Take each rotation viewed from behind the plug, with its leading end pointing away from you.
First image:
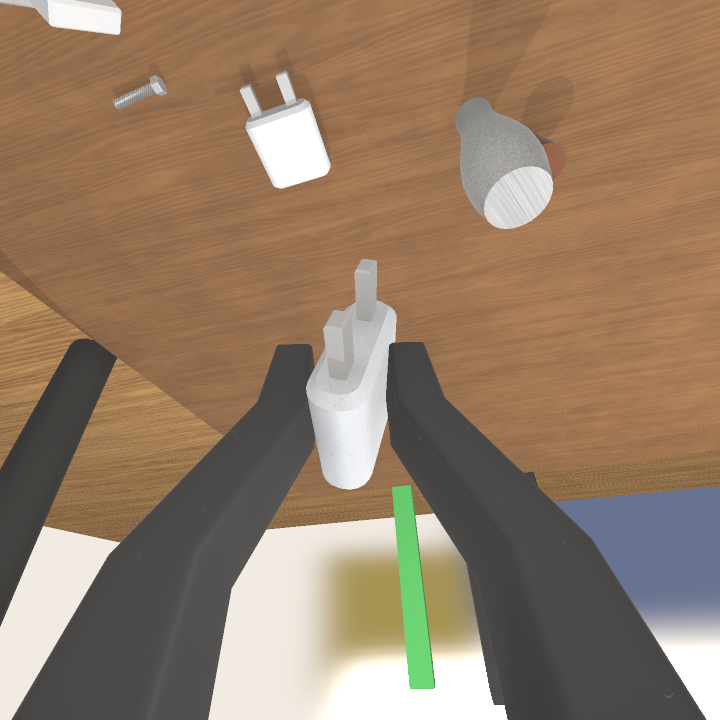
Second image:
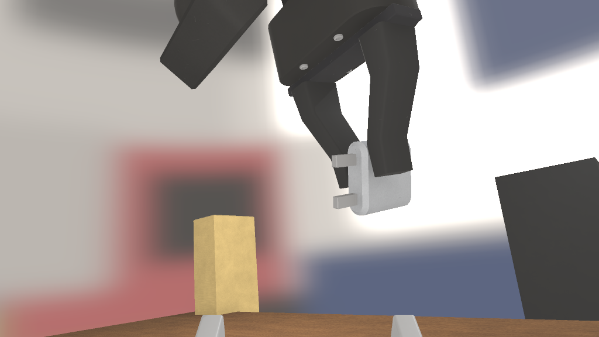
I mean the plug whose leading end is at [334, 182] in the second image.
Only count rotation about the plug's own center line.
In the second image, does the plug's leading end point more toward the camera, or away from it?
Toward

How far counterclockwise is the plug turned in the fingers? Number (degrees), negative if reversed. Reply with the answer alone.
+18
